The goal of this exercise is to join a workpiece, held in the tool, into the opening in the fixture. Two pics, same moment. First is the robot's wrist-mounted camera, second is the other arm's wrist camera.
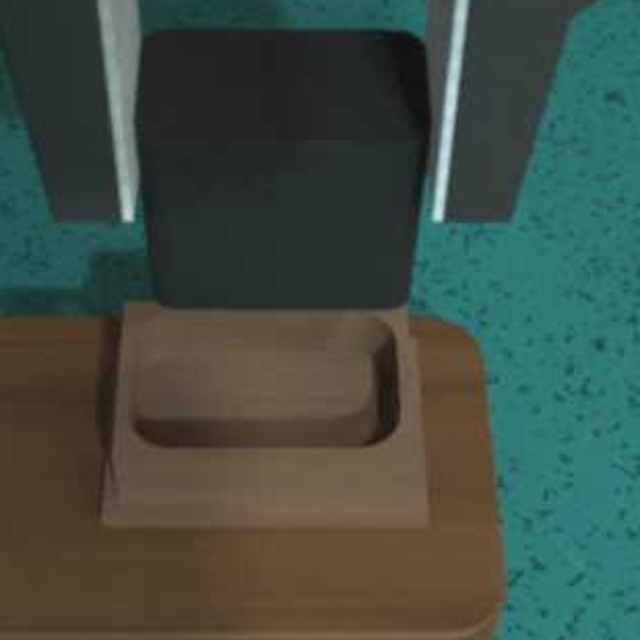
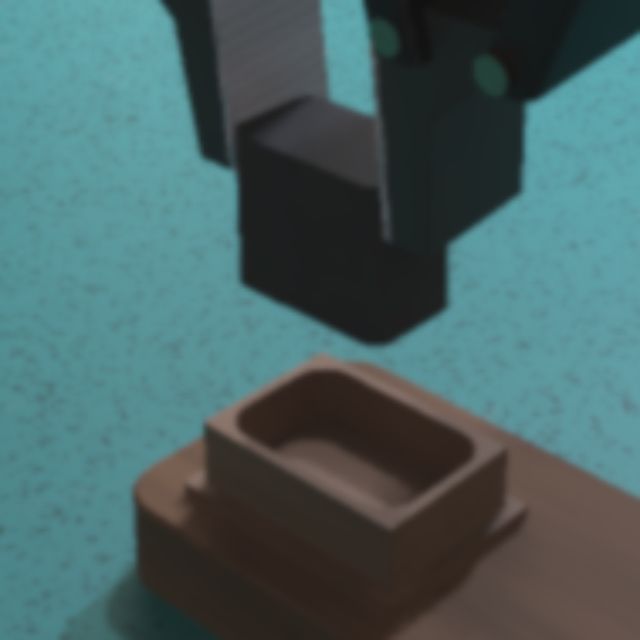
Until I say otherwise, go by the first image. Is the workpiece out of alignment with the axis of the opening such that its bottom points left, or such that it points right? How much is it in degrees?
0 degrees
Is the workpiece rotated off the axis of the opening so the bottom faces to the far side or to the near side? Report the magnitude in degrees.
0 degrees
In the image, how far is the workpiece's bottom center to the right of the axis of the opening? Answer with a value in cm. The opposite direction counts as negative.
0.19
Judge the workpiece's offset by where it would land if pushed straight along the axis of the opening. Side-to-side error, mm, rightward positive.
1.9 mm
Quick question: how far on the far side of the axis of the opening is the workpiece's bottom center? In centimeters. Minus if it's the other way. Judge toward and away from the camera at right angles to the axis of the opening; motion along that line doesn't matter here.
0.00
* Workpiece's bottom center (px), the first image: (281, 254)
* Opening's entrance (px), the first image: (265, 377)
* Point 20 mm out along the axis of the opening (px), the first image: (262, 255)
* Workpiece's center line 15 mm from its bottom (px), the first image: (282, 141)
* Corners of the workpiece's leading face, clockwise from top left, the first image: (157, 199), (404, 201), (412, 311), (150, 310)
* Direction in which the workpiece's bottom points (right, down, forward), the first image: [-0.01, 0.54, 0.84]
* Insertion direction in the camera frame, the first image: [0.00, 0.54, 0.84]
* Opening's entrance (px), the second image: (353, 434)
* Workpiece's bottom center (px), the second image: (342, 292)
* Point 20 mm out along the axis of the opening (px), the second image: (353, 298)
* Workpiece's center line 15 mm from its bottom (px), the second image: (341, 186)
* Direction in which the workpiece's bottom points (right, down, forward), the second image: [0.00, 0.95, 0.31]
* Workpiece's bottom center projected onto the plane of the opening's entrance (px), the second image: (343, 428)
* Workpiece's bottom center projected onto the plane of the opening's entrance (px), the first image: (281, 377)
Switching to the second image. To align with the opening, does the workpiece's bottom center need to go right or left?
Right
